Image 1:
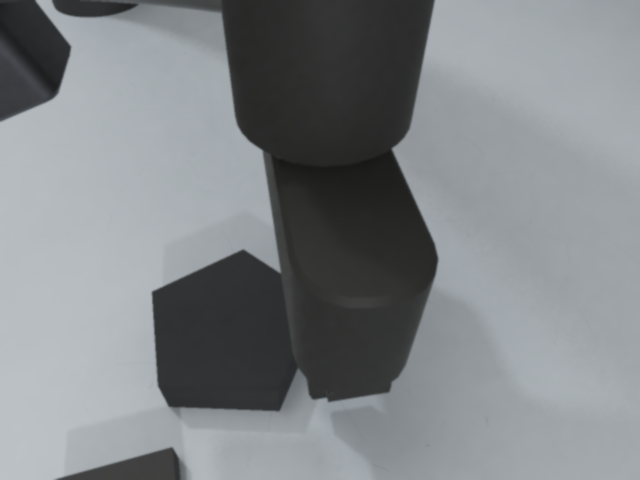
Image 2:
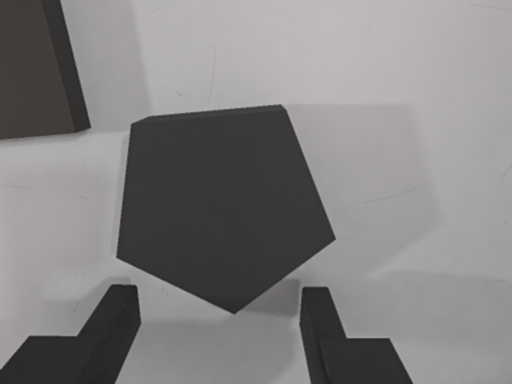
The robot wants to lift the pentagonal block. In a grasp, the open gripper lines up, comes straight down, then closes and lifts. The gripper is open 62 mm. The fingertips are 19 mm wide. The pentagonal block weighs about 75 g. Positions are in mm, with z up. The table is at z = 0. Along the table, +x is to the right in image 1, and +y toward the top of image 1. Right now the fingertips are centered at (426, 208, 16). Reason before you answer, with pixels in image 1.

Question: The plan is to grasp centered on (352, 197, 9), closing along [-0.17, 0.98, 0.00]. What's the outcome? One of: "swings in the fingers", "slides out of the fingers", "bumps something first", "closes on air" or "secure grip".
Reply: Open fingertips: (159, 288) and (151, 407)
Their height above the table: 9 mm
Way in: clear.
The fingers overlap it by 12 mm from their tips.
Width at the pads: 51 mm
Once gripped, the pads press on it about 20° from head-on.
Weight: about 75 g
Center of mass: (233, 330), 31 mm horizontally from the middle of where it's gripped
The pads can hold that.
Answer: secure grip
